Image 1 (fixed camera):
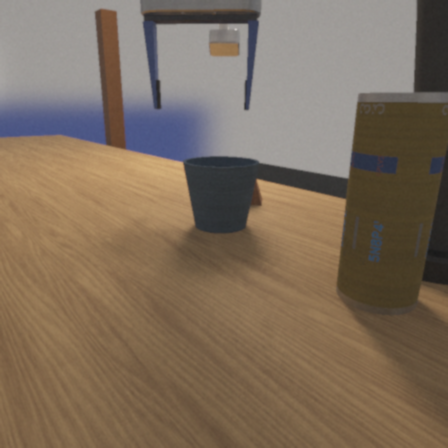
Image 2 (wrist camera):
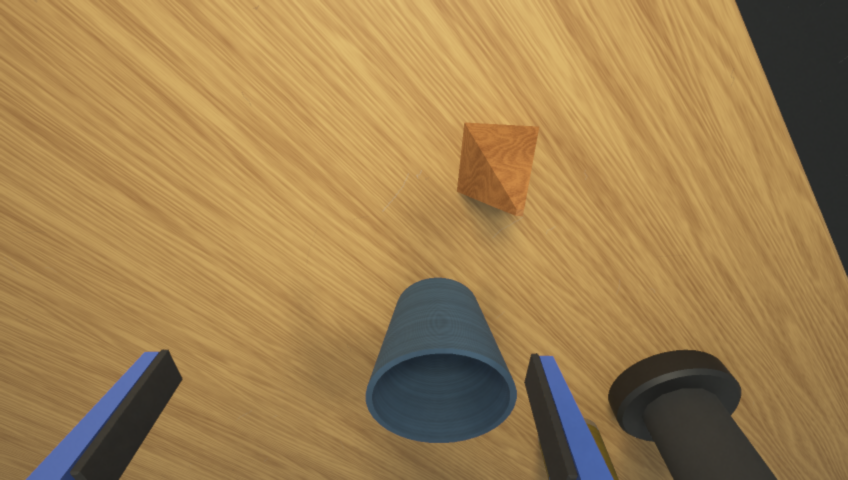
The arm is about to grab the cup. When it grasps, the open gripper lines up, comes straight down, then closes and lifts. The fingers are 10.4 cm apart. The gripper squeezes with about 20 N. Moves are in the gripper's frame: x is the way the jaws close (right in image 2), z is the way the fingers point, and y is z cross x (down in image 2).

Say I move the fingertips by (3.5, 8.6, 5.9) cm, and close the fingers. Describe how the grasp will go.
It's held firmly, and lifts cleanly.

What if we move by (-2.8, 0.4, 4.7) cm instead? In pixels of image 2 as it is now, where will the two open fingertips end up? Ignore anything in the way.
(173, 275) and (430, 279)

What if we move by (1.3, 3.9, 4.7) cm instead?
(290, 337) and (518, 340)

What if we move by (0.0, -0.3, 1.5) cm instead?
(199, 321) and (517, 325)

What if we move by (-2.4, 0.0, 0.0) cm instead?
(94, 363) and (446, 366)

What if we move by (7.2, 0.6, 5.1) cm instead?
(420, 278) and (667, 281)

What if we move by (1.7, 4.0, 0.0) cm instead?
(263, 441) and (557, 443)

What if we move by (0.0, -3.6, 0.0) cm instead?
(129, 266) and (550, 271)
